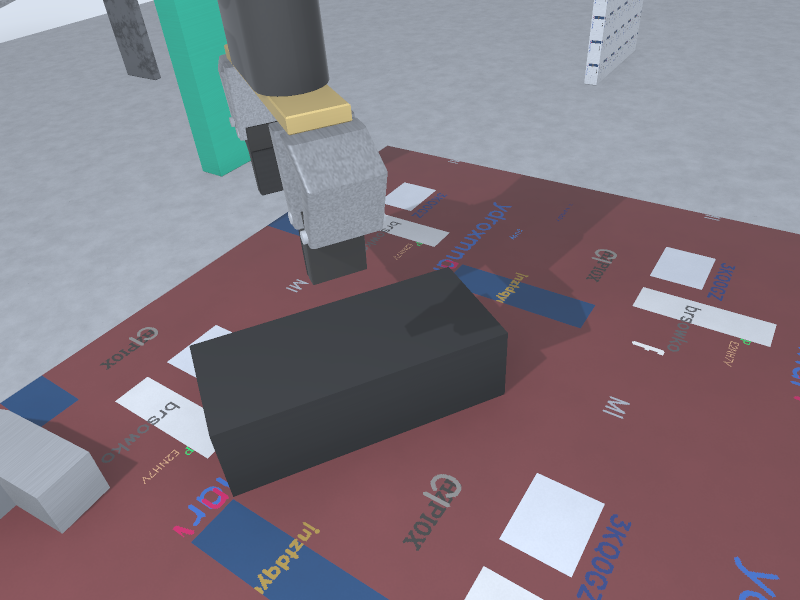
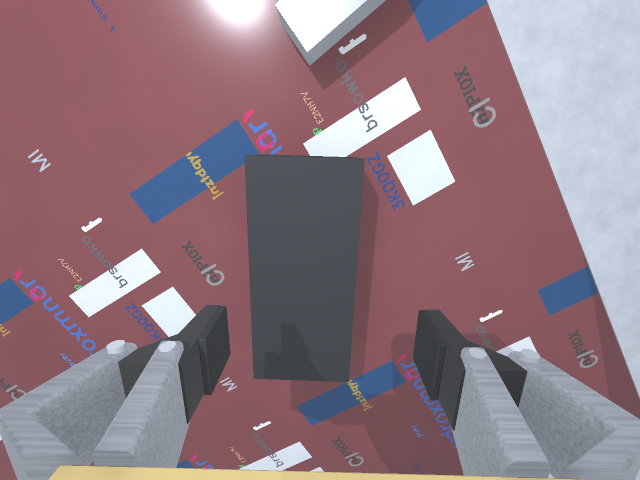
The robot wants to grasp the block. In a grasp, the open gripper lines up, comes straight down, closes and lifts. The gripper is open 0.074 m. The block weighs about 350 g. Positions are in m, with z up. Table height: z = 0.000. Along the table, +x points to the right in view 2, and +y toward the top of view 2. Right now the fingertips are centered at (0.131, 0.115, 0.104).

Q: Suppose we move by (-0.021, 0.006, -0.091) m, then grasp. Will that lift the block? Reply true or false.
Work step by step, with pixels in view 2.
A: Open fingertips: (237, 245) and (346, 247)
Their height above the table: 0.013 m
Way in: a finger hits the block at (353, 245).
Answer: false
